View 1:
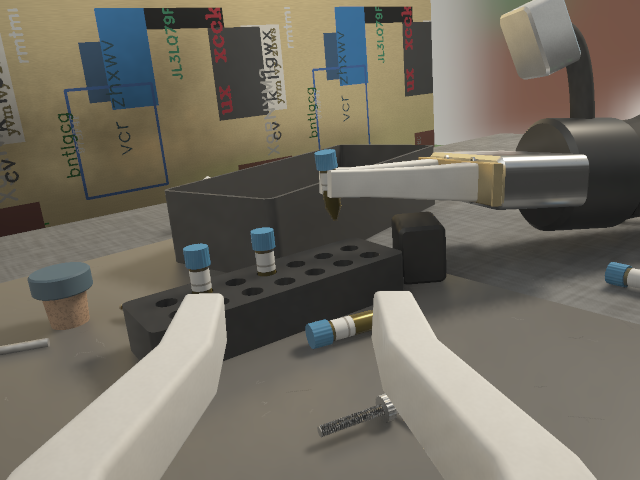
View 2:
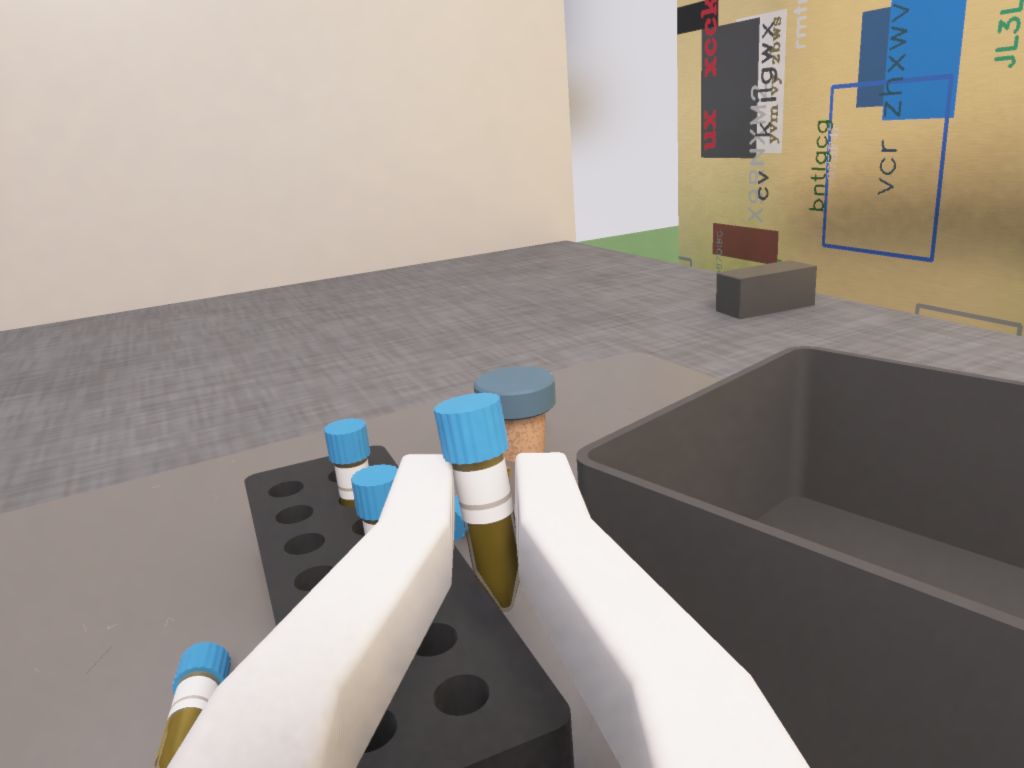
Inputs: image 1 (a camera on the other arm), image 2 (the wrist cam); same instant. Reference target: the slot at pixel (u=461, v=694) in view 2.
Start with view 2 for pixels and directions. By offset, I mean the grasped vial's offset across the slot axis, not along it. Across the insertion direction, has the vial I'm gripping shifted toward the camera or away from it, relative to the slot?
It has shifted away from the camera.
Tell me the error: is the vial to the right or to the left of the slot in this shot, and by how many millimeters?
To the right, 10.2 millimeters
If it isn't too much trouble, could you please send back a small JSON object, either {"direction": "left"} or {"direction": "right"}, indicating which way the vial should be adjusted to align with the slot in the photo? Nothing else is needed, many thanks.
{"direction": "left"}
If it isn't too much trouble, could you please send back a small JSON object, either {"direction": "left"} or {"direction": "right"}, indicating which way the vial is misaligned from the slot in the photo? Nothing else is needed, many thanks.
{"direction": "right"}
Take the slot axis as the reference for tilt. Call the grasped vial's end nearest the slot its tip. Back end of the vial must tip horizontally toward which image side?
Right
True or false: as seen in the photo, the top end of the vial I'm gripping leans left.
True
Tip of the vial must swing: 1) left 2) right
1
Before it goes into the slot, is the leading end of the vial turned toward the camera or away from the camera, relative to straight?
toward
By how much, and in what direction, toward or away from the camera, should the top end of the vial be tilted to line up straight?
6° toward the camera
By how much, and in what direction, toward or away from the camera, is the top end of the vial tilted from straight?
6° away from the camera
